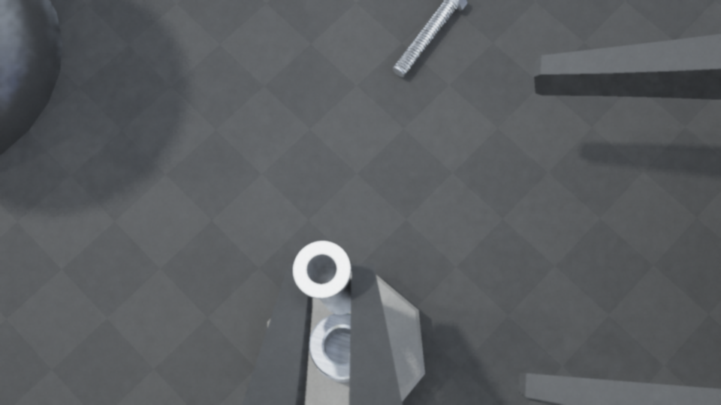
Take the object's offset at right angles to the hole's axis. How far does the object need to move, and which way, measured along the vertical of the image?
11 mm toward the bottom

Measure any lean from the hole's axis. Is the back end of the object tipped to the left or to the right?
left
